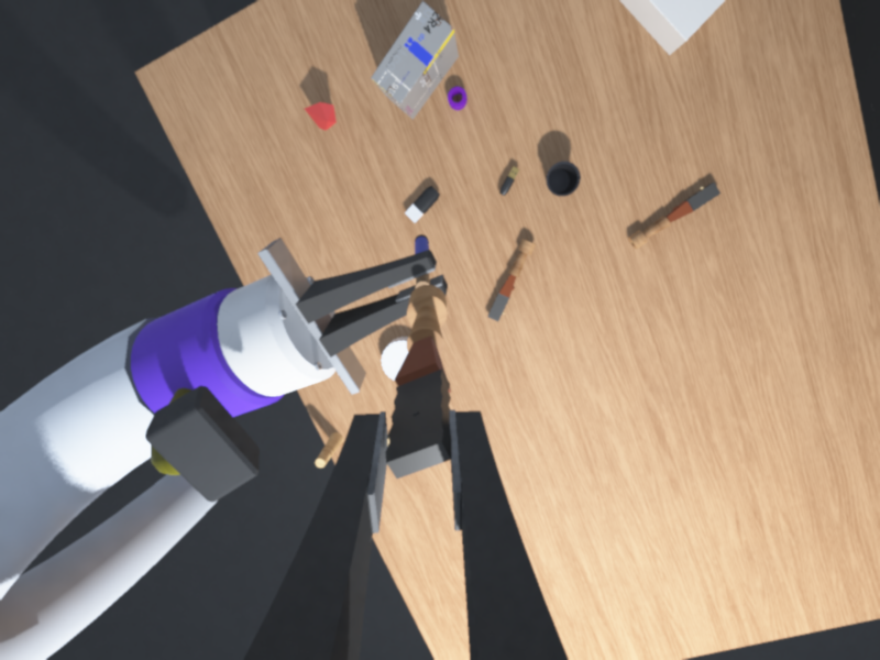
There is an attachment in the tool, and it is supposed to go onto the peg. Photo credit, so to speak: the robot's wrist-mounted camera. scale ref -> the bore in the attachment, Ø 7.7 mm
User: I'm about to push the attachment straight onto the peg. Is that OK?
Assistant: Not yet. Tilt the attachment's tail end 2° to the right, pivoting on its leading end. Shift the attachment 2 mm to the left and 3 mm further from the camera. Then slide it straight on.
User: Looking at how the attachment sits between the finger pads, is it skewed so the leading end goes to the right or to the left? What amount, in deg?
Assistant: Right, 1°
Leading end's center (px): (427, 302)
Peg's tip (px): (422, 288)
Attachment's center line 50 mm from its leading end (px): (424, 355)
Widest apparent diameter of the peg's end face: 15 px
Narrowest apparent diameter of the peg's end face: 14 px
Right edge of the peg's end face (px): (430, 288)
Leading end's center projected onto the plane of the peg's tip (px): (426, 282)
